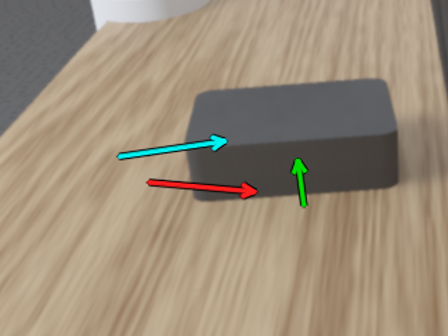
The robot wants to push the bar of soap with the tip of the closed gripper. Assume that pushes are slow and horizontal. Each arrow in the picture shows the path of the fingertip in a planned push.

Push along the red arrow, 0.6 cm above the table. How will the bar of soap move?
It slides, and turns counterclockwise by about 25° (seen from above).
